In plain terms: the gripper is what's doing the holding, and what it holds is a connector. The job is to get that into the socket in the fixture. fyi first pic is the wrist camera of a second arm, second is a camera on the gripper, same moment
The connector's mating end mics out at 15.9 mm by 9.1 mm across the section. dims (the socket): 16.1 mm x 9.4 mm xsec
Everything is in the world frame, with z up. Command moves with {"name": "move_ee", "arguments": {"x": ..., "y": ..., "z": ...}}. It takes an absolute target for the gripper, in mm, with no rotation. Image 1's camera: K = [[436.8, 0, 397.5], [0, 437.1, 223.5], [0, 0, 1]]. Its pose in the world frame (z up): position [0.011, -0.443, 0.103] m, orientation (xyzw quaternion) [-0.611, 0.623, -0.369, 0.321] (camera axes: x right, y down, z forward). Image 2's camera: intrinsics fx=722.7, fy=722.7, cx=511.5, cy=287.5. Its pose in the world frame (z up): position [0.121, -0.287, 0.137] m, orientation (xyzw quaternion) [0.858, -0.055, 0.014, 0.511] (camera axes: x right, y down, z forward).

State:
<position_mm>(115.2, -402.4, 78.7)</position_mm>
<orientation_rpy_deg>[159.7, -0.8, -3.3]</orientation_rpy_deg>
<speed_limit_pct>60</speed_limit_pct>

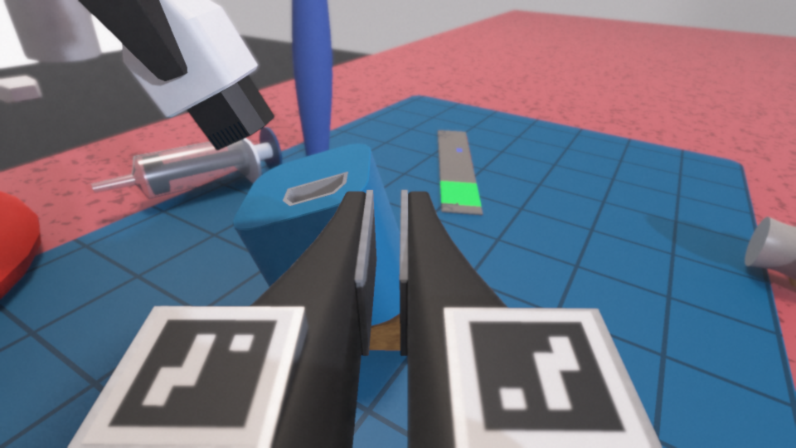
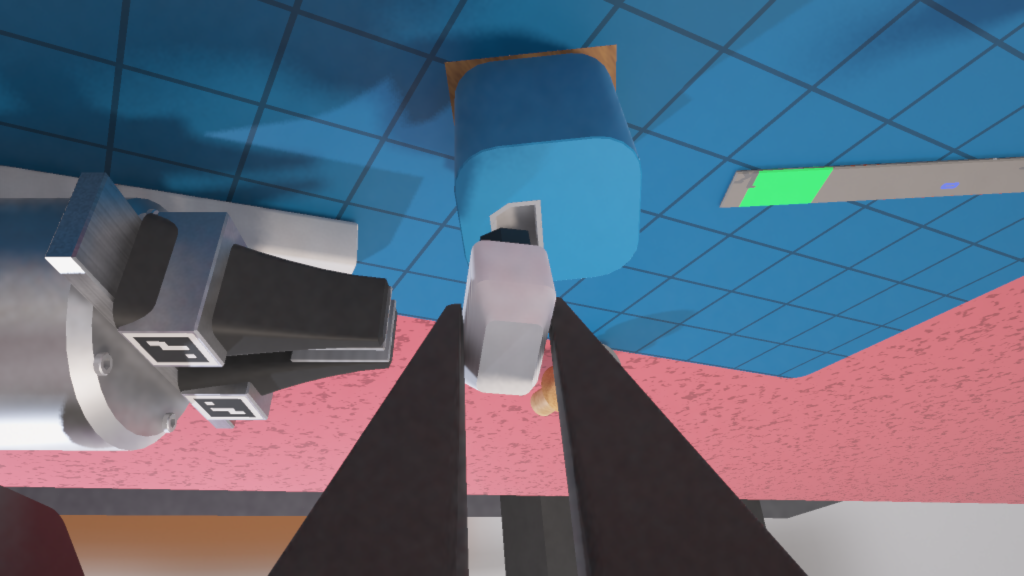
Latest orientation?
[159.7, -0.8, -3.3]

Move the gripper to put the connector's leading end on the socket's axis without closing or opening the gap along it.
{"name": "move_ee", "arguments": {"x": 119.2, "y": -411.7, "z": 81.9}}
